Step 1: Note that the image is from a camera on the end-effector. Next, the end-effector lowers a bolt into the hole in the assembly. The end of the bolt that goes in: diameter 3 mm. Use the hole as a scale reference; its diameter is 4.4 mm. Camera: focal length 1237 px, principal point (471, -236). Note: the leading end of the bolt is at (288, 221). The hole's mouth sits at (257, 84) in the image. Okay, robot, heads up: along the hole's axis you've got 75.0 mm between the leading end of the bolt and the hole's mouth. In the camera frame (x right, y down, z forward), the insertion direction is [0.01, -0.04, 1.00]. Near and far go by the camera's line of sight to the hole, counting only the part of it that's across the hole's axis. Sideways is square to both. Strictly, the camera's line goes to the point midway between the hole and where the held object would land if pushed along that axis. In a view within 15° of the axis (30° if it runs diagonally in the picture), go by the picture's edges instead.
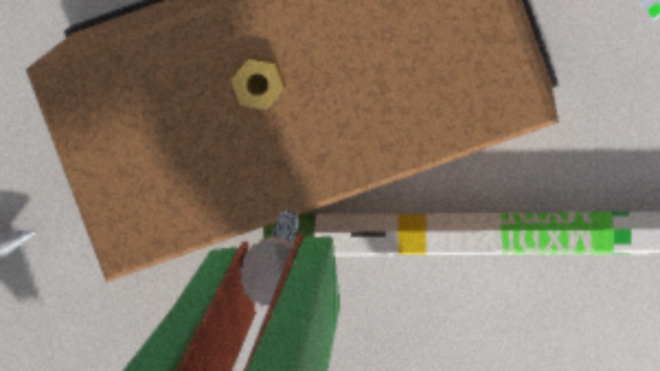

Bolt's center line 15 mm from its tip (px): (278, 251)
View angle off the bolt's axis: 14 degrees
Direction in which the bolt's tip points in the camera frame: [-0.07, 0.12, 0.99]
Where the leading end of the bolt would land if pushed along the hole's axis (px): (350, 62)
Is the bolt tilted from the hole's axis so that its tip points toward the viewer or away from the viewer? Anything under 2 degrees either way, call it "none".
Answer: Away
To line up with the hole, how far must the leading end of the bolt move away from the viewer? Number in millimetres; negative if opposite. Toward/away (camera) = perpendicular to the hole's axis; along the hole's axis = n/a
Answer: +12
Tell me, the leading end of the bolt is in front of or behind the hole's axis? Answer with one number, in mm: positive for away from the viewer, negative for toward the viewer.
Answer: -12
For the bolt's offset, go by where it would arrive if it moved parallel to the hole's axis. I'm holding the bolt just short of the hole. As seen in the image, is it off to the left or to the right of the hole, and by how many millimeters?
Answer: To the right, 14 mm
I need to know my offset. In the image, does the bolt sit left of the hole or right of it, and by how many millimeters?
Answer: Right of it, 14 mm
